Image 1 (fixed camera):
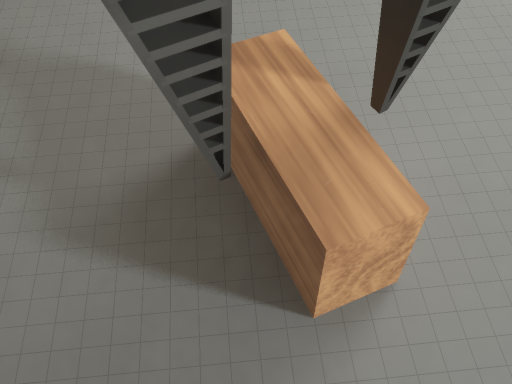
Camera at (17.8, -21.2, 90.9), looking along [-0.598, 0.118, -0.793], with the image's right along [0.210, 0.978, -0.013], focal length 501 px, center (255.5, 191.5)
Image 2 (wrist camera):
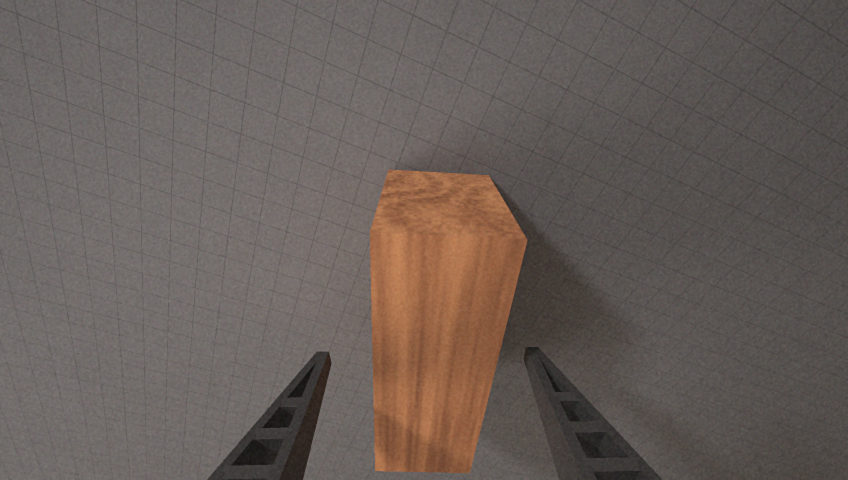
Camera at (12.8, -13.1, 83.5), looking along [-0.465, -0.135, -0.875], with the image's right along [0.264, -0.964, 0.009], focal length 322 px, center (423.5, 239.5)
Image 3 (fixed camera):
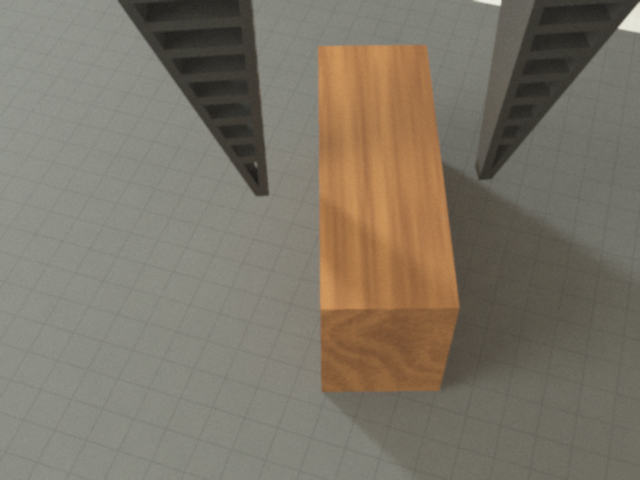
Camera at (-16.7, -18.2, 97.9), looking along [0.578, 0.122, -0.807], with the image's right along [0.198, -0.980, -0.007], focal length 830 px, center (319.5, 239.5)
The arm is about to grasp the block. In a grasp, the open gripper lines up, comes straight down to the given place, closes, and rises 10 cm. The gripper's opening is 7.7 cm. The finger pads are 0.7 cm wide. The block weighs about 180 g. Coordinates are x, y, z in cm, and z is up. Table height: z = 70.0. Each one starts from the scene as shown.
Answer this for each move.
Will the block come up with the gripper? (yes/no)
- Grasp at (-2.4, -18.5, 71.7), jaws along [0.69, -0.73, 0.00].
no
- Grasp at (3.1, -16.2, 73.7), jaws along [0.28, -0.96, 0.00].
yes
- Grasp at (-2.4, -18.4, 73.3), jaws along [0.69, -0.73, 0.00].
no
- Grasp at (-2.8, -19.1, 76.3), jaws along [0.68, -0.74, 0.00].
no
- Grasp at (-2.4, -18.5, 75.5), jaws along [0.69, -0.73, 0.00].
no
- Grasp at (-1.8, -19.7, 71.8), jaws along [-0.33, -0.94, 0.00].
no
